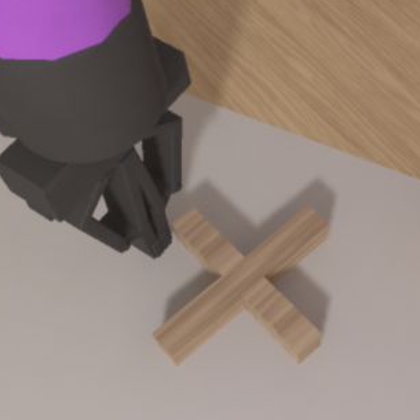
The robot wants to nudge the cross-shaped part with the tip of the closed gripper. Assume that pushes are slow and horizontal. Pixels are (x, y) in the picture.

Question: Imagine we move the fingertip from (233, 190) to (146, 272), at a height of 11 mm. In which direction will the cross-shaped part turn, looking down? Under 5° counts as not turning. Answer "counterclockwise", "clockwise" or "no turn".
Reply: counterclockwise
